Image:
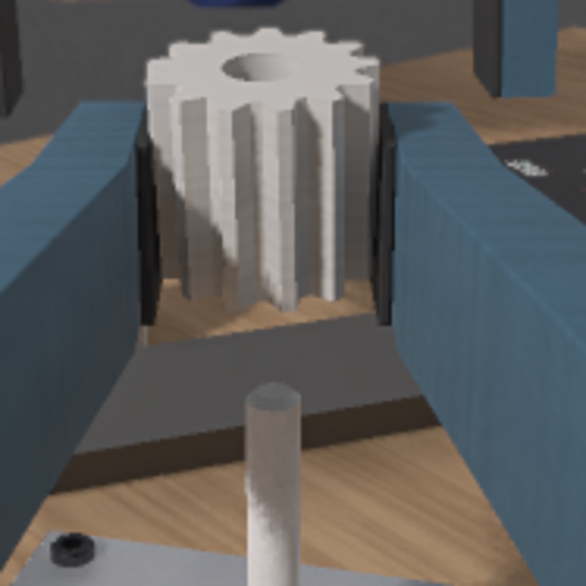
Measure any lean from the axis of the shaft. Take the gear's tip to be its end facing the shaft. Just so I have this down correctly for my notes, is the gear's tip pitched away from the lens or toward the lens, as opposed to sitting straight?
Away
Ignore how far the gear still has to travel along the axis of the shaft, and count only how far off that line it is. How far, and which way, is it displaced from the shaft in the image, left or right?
0.7 mm left
